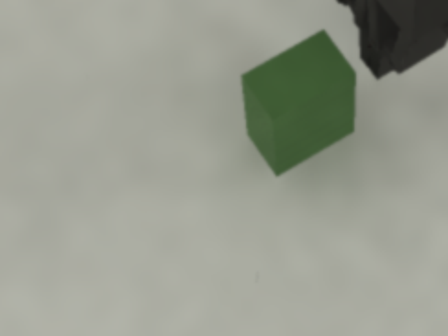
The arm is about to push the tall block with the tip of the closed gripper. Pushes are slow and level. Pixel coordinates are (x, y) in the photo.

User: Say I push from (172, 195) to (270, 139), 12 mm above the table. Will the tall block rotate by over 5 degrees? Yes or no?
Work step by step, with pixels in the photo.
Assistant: In the photo, it goes mostly right.
The center of mass is at (299, 104). Projected to the push's height, it's at (300, 121).
The push's line passes through the center of mass.
Pushing right, through the center of mass, slides it with almost no turn.
Answer: No
